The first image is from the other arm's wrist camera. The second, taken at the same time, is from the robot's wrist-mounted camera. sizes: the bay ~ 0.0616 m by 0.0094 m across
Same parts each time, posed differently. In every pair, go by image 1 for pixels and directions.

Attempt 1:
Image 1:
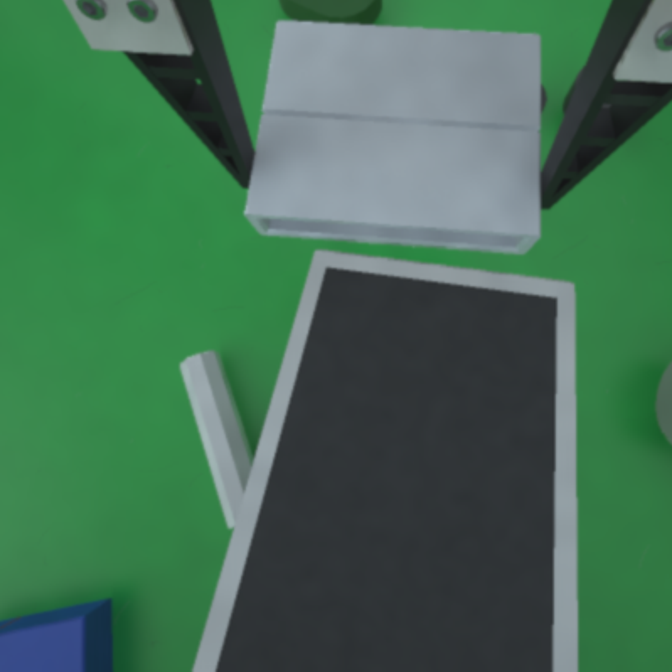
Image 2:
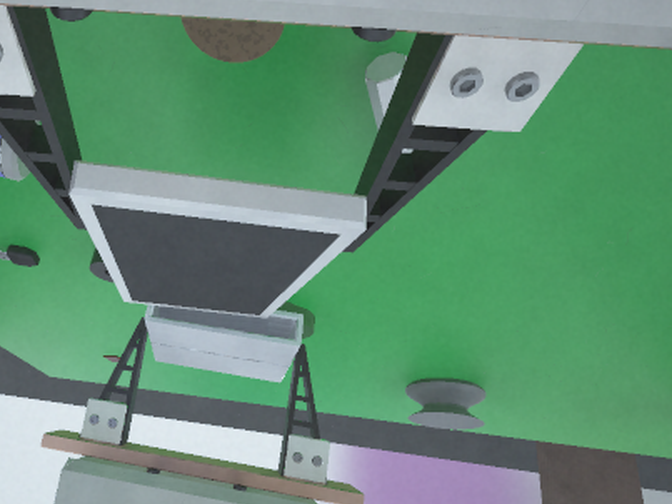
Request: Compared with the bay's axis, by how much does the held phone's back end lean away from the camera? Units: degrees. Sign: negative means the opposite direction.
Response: -14
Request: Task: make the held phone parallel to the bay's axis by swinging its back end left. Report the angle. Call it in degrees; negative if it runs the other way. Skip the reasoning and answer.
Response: -5
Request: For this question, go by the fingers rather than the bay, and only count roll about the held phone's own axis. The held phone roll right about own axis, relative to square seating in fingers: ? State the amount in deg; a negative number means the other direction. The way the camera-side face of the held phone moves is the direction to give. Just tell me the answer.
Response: 0
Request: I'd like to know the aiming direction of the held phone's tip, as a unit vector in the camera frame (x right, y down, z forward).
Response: [0.19, -0.87, 0.47]

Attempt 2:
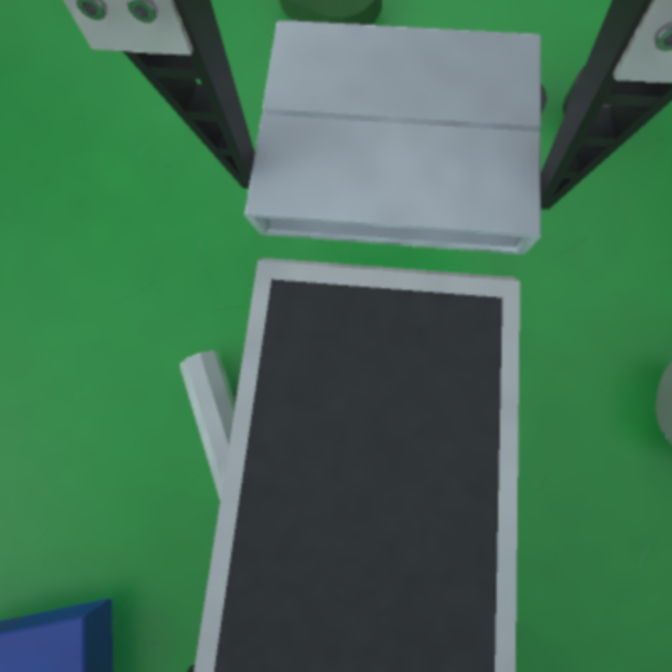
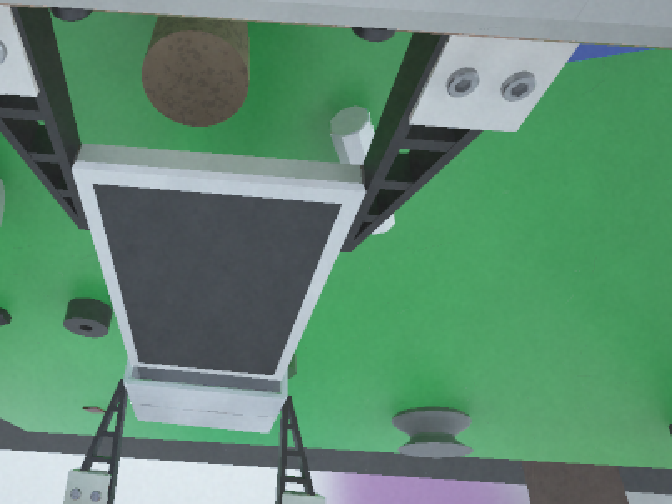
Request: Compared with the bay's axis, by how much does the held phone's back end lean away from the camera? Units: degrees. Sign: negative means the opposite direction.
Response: 0
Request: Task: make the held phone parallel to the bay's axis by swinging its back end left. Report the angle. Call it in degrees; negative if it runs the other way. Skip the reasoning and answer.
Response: 0
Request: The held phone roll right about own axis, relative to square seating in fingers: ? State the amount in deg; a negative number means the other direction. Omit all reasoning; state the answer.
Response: 0
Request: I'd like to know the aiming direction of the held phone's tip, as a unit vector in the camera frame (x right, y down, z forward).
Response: [0.09, -0.96, 0.25]

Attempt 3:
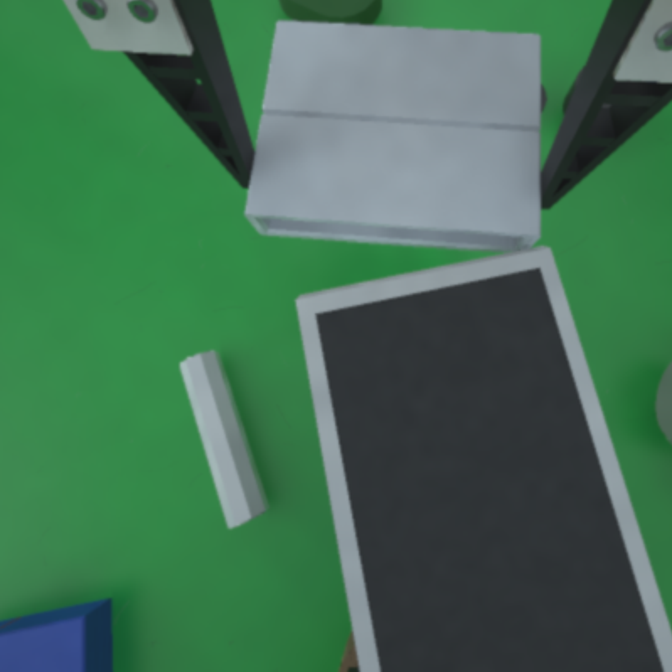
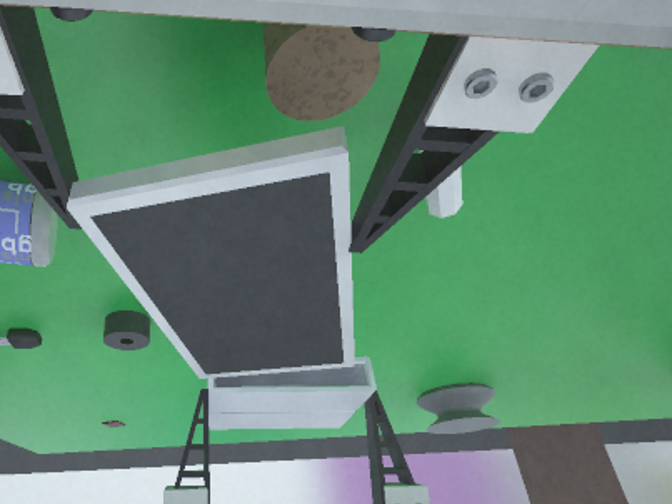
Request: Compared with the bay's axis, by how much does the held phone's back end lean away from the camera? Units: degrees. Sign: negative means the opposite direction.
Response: 1
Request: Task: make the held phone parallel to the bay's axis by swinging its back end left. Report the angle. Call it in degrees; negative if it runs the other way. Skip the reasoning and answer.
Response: 17
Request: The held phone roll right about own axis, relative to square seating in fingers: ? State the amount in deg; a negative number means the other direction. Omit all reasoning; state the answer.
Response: -4
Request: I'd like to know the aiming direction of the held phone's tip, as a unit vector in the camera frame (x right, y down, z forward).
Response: [-0.21, -0.95, 0.24]

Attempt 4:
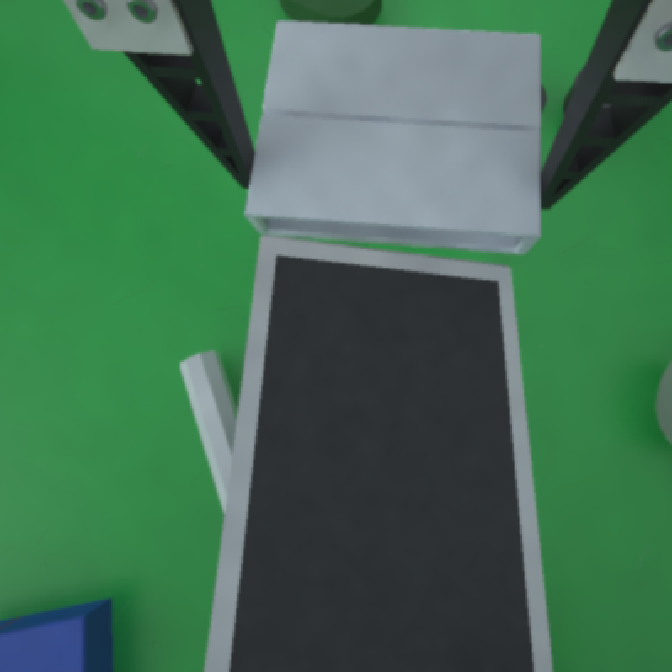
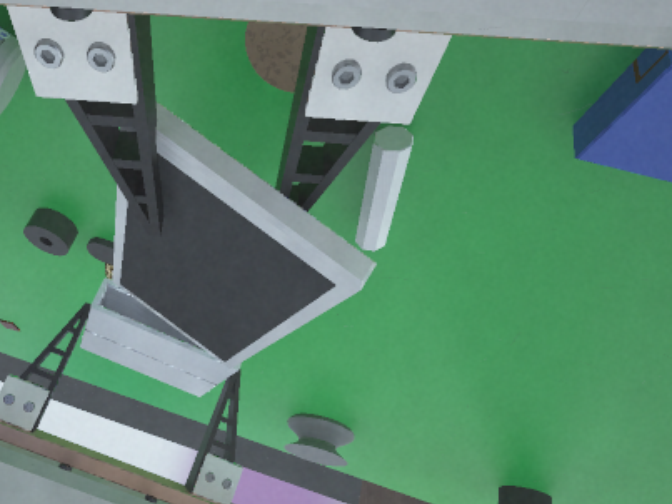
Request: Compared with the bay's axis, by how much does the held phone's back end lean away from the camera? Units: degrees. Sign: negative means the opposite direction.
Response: -9
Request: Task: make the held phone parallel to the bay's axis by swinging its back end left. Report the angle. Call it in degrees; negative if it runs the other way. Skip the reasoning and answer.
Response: 4
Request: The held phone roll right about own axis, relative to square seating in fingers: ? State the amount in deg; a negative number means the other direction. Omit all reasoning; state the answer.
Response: 29
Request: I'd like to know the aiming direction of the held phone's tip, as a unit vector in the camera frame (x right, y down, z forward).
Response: [0.02, -0.92, 0.40]
